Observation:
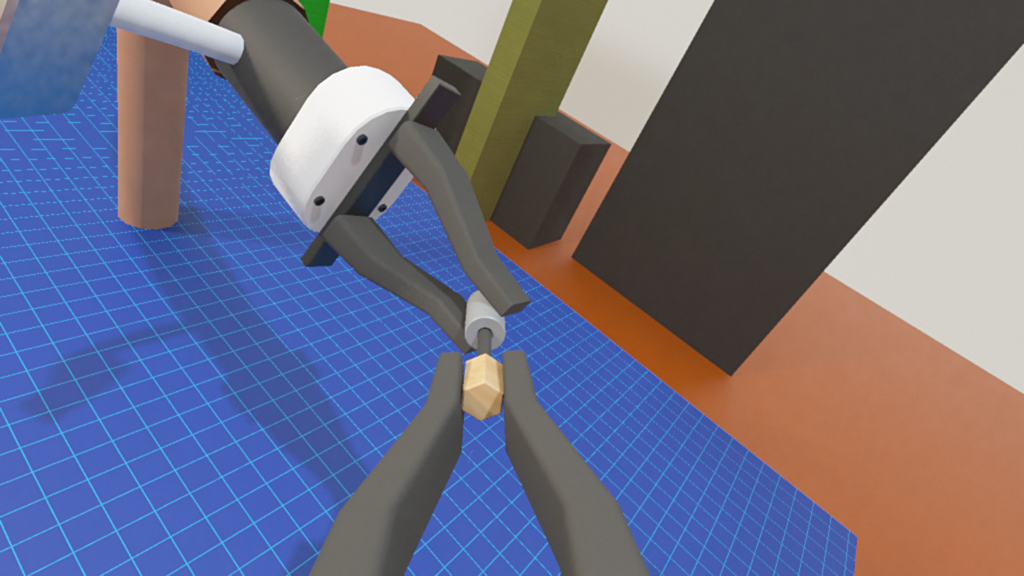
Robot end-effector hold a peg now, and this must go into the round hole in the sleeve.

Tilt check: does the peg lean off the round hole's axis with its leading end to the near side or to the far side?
Far side

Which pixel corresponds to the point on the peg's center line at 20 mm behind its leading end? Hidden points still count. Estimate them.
(484, 358)

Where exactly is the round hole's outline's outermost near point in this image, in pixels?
(485, 328)

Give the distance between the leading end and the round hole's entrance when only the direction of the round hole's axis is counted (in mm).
0

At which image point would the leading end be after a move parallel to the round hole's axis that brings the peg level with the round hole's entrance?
(484, 334)

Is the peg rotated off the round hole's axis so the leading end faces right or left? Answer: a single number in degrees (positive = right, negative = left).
1

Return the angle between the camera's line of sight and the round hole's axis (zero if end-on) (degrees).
31

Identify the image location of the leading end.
(484, 334)

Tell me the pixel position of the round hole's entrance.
(485, 334)

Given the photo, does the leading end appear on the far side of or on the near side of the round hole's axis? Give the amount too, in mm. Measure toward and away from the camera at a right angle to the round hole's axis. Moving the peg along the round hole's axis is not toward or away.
0 mm

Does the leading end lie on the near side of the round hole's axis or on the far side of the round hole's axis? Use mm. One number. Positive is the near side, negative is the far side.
0

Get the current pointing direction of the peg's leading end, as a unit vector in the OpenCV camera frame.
[-0.01, -0.31, 0.95]
